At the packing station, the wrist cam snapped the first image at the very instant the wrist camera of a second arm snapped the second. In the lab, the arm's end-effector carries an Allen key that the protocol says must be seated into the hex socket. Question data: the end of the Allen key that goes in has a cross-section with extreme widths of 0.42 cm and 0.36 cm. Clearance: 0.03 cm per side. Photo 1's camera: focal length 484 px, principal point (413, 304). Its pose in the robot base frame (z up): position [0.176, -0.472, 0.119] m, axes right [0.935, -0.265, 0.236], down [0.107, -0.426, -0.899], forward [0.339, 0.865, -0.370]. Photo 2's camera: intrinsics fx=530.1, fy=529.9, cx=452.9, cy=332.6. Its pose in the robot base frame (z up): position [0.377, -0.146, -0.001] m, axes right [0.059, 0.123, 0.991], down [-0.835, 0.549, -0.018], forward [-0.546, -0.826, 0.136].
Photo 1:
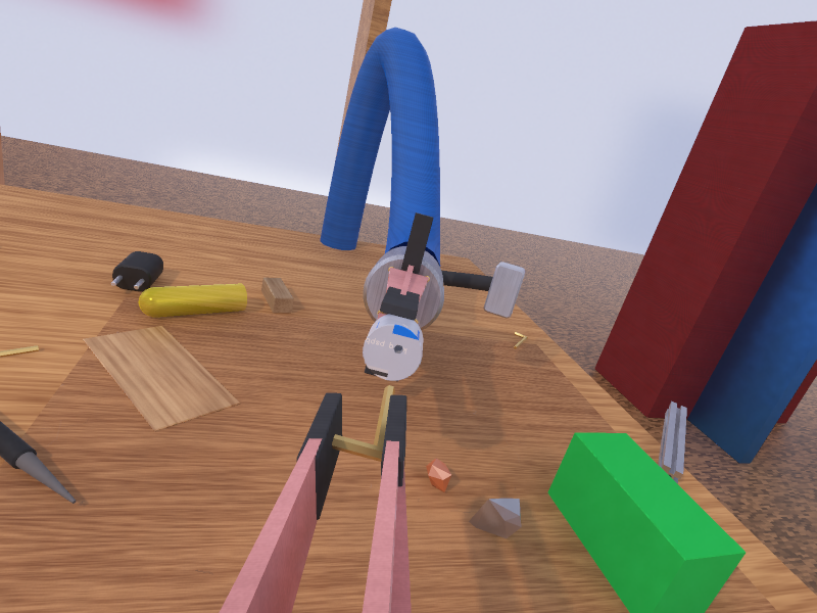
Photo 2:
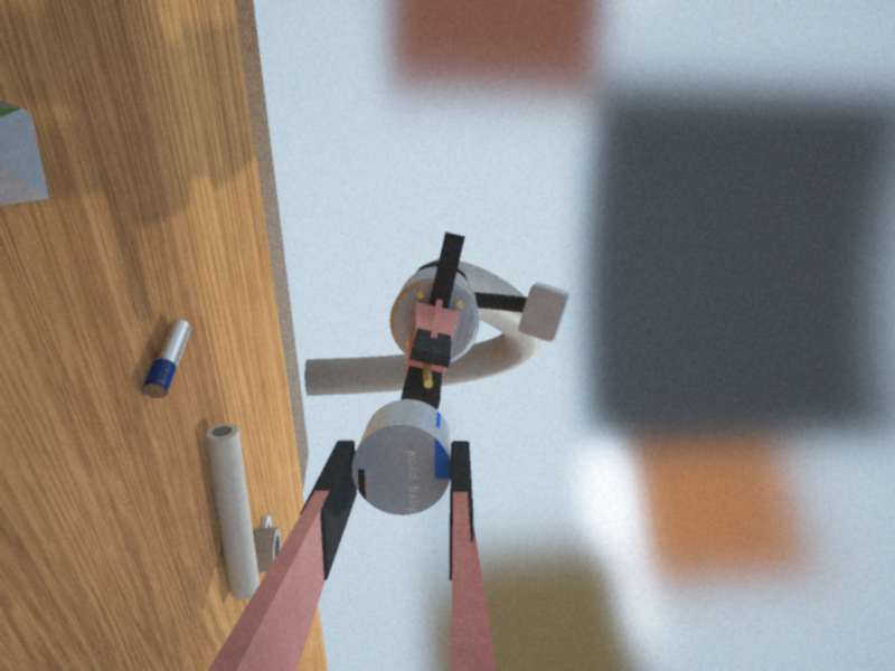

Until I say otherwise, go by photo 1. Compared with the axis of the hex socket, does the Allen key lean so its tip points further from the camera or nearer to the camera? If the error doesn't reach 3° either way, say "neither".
nearer
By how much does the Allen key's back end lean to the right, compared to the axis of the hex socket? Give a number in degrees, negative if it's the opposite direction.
+1
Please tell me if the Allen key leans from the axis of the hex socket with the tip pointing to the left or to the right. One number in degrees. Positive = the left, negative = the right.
+1
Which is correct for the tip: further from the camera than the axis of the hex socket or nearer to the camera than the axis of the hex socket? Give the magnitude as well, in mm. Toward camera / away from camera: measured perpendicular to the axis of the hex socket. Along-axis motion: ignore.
nearer, 1.4 mm
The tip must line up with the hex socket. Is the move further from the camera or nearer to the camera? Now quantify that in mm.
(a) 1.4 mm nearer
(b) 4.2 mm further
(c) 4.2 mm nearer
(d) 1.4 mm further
d
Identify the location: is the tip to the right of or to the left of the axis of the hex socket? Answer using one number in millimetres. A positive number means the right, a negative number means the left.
+0.1
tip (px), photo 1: (389, 389)
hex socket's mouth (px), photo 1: (398, 349)
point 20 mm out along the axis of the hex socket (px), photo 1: (395, 363)
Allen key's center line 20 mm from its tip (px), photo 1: (385, 417)
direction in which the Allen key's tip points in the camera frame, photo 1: [0.04, -0.31, 0.95]
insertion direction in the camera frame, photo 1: [0.04, -0.23, 0.97]
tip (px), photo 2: (428, 384)
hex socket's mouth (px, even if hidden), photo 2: (415, 433)
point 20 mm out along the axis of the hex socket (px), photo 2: (419, 411)
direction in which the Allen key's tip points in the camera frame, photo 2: [0.07, 0.25, -0.97]
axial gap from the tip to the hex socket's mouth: 51.6 mm
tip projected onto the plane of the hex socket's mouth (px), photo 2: (420, 433)
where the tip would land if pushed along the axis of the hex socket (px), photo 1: (399, 346)
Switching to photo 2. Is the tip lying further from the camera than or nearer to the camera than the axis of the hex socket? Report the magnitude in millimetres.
nearer, 0.2 mm
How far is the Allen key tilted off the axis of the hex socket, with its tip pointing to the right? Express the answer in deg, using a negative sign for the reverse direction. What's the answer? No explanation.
+5
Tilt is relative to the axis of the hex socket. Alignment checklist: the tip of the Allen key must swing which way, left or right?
left
